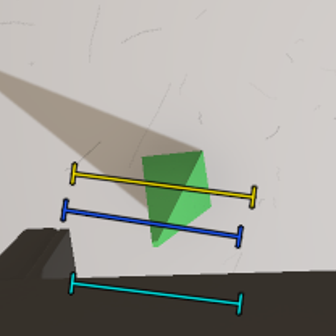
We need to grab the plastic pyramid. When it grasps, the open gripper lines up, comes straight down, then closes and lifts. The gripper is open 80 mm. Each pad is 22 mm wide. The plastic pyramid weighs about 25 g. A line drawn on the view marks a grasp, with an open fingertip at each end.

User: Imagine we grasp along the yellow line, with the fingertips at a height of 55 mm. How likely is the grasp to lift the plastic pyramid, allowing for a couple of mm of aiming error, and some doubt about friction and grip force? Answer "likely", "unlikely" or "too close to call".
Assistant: unlikely
